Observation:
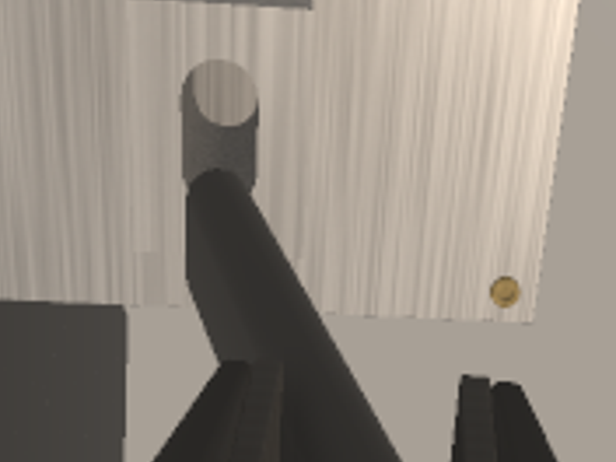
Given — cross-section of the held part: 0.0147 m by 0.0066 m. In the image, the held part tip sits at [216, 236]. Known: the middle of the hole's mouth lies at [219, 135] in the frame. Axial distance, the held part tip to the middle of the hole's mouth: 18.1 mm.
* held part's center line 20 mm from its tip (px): [251, 310]
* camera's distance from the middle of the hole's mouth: 16.7 cm
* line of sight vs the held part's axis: 22°
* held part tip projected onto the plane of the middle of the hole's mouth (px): [221, 183]
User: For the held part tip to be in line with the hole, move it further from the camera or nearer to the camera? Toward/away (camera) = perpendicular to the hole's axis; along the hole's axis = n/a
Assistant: nearer
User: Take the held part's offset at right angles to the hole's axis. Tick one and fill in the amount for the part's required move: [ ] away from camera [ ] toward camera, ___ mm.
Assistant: Toward camera, 5 mm
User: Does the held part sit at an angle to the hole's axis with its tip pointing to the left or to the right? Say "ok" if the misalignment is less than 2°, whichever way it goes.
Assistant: left
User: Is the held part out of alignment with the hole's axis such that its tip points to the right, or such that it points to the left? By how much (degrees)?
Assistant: 11° left
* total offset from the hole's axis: 5 mm
